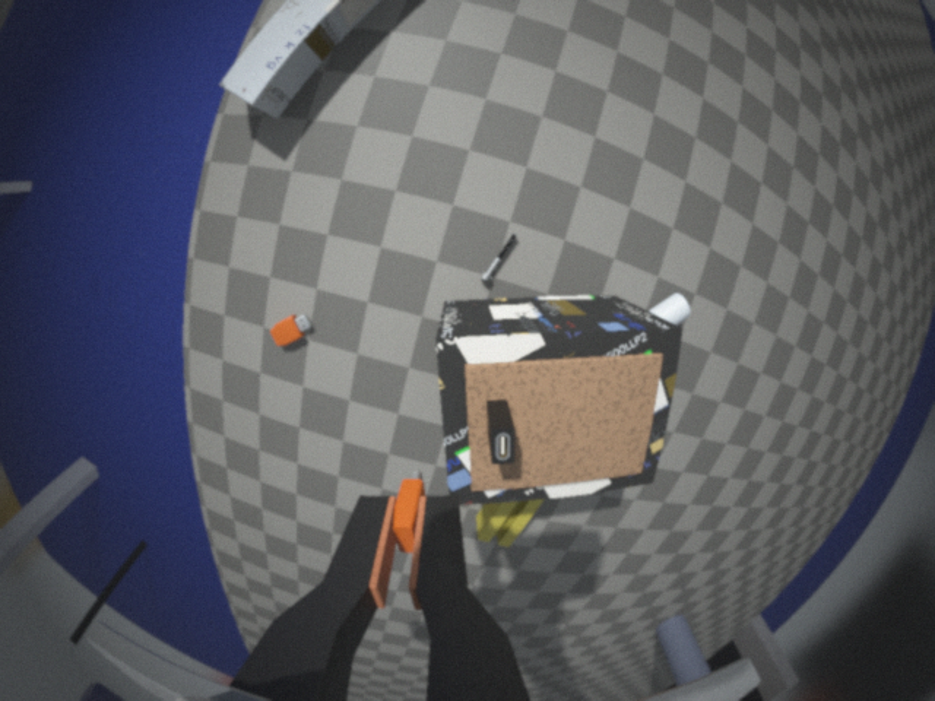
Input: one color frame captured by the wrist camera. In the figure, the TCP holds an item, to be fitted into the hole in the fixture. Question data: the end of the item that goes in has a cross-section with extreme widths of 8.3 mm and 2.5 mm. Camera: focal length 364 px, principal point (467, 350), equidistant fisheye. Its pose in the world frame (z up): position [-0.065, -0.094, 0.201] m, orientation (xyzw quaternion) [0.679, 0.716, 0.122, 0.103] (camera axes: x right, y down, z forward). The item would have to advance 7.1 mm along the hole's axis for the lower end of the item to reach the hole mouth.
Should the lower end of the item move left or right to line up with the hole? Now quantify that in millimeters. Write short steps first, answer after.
Tip at (419, 480), hole at (503, 447)
Gap along the axis ≈ 7.1 mm
Pushed straight in, it lands at (421, 466)
Its miss has a component of 82.4 px left
Scale that way ≈ 3.21 px/mm
Offset = 82.4 / 3.21 = 25.7 mm
Answer: 25.7 mm right
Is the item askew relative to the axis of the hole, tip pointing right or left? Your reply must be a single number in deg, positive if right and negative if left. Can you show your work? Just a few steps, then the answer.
Tip at (419, 480)
20 mm back along its center line: (408, 527)
If it were straight, that would be at (412, 526)
The difference has a component of 4.2 px left
At about 3.84 px/mm, that's 4.2 / 3.84 = 1.1 mm
Its back end leans asin(1.1 / 20) = 3° that way, so its tip points right
Answer: 3
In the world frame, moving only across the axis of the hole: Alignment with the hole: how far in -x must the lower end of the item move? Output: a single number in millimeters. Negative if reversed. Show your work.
Move right ≈ 25.6 mm, along [-0.05, 1.00, 0.00]
Move away from the camera ≈ -7.3 mm, along [1.00, 0.05, 0.00]
x: 25.6 × -0.05 + -7.3 × 1.0 = -8.6 mm
Answer: 8.6
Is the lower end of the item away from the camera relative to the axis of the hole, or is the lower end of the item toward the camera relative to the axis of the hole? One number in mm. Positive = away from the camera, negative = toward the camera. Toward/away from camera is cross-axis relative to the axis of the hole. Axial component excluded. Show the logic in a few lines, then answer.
Tip at (419, 480), hole at (503, 447)
Gap along the axis ≈ 7.1 mm
Pushed straight in, it lands at (421, 466)
Its miss has a component of 19.0 px away from the camera
Scale that way ≈ 2.59 px/mm
Offset = 19.0 / 2.59 = 7.3 mm
Answer: 7.3
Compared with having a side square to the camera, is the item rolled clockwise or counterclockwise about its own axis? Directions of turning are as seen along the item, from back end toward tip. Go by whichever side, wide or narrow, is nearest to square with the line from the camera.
Counterclockwise
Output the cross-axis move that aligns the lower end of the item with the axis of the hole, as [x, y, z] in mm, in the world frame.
[-8.7, 25.2, 0.0]
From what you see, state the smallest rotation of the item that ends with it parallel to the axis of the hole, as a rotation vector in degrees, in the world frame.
[-3, -2, 0]
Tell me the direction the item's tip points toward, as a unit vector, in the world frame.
[-0.03, 0.05, -1.00]
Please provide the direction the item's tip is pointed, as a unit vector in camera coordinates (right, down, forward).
[0.04, -0.34, 0.94]
